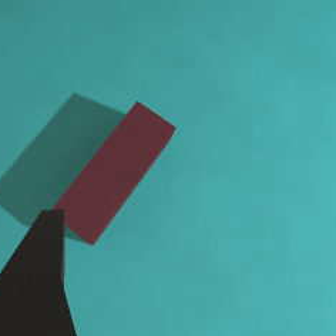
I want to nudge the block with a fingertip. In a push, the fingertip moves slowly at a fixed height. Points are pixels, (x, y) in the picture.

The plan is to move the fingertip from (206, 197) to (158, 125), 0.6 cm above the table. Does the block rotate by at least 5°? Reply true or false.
true
